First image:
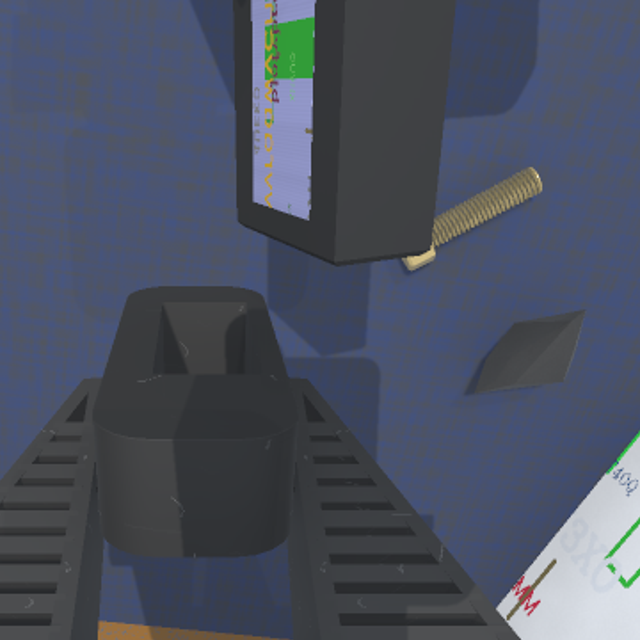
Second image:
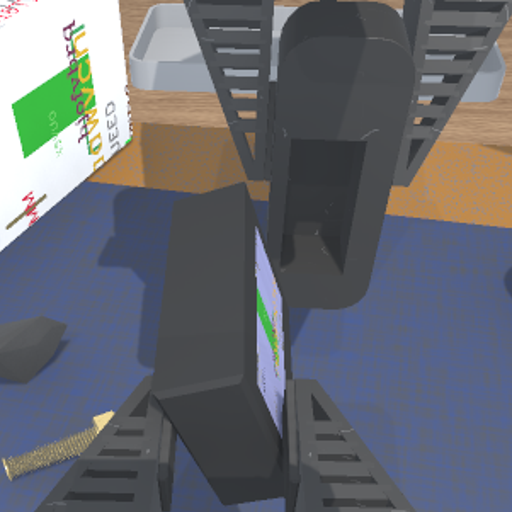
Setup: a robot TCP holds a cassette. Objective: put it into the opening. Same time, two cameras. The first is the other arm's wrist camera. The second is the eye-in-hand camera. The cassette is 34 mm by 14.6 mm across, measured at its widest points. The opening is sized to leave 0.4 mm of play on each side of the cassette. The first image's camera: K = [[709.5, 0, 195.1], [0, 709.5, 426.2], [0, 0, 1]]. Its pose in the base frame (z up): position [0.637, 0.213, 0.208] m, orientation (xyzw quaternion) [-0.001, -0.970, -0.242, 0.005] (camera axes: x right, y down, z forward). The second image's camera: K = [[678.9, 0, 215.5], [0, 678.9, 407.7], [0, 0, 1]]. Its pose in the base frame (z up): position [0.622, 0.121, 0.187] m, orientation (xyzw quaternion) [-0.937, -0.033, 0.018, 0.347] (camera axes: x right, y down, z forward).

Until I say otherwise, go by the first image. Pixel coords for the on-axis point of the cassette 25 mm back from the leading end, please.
(328,55)
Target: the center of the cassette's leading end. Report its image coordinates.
(322,239)
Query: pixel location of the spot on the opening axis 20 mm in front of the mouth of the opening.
(206,204)
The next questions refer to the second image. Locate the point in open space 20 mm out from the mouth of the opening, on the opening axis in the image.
(321,271)
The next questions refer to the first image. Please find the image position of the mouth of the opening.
(205,333)
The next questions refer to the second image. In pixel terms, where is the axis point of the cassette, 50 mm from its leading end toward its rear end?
(231,449)
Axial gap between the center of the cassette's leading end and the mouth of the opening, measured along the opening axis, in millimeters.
15 mm
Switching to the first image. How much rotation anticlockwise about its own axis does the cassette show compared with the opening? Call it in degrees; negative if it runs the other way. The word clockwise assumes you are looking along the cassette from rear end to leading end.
19
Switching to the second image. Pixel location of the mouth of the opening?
(319,213)
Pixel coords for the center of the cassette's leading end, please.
(235,256)
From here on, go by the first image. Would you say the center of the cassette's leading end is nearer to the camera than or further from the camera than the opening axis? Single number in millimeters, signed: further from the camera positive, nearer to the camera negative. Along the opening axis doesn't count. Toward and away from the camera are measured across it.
3
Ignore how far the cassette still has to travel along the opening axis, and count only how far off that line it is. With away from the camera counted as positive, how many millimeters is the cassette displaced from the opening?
3 mm
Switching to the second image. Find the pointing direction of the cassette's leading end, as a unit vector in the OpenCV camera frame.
[0.03, -0.78, 0.62]
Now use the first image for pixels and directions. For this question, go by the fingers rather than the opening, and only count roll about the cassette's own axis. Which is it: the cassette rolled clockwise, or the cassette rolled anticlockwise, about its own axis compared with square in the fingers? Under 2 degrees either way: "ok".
anticlockwise
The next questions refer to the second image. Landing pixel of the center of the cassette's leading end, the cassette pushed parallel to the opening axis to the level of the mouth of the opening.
(239,214)
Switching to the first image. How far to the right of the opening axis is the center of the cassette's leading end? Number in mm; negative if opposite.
18
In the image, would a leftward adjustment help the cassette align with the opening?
Yes
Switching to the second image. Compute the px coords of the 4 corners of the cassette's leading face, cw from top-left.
(179,201), (241,183), (283,303), (230,315)
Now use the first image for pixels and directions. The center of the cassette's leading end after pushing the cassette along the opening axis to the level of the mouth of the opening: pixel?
(315,330)
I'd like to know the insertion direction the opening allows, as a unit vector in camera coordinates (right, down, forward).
[0.00, 0.90, 0.44]
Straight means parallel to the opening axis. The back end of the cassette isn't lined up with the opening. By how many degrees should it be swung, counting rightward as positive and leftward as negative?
+3°
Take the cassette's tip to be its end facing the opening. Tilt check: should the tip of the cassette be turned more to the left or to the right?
left
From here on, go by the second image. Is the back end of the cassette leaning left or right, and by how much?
Right, 3°
